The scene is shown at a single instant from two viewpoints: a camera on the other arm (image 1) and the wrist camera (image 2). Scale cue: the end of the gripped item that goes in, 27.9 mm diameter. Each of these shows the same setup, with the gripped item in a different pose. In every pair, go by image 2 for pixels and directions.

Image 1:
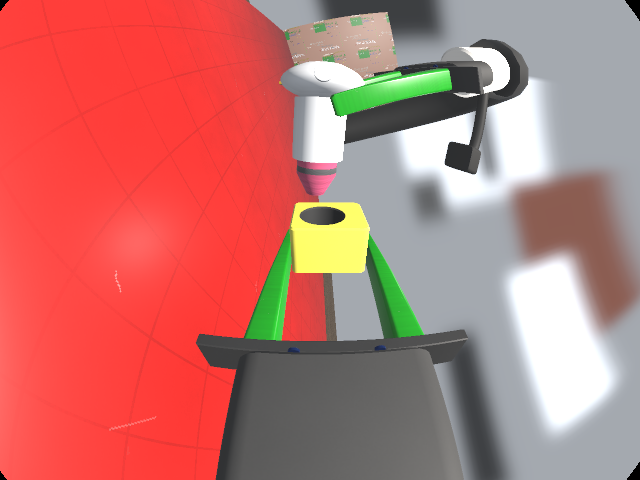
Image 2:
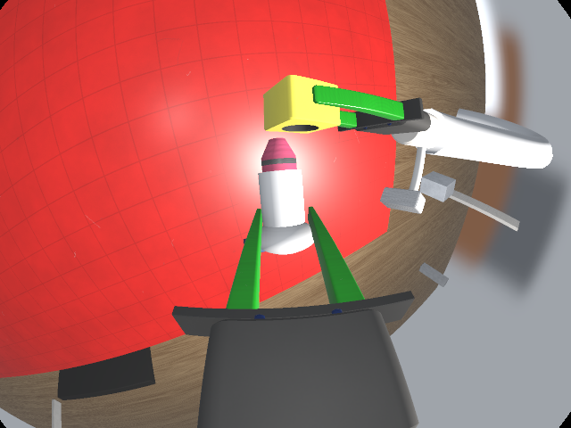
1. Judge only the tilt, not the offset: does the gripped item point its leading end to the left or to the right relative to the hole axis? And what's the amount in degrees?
left, 3°

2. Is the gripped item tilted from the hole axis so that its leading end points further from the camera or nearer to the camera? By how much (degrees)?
further, 2°

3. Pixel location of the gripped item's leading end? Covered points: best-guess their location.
(276, 139)

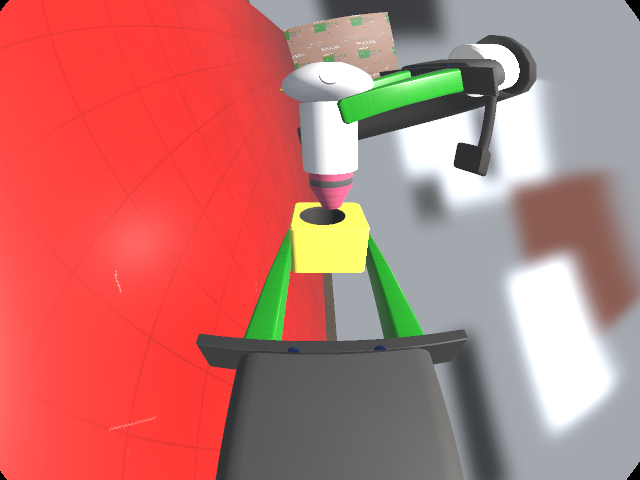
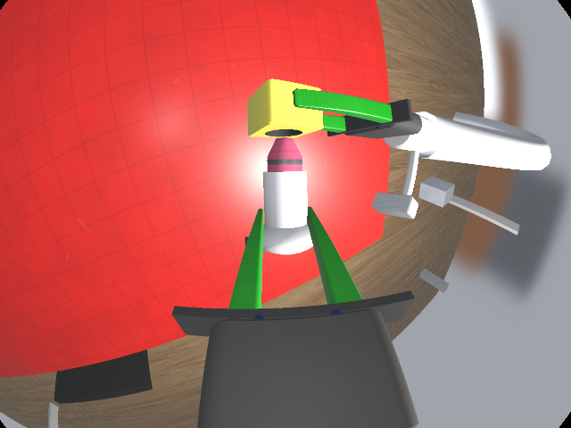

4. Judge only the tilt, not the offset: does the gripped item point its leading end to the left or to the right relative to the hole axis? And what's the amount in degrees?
right, 1°

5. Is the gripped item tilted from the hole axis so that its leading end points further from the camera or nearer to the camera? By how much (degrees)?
nearer, 3°

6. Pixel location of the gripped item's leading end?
(284, 138)
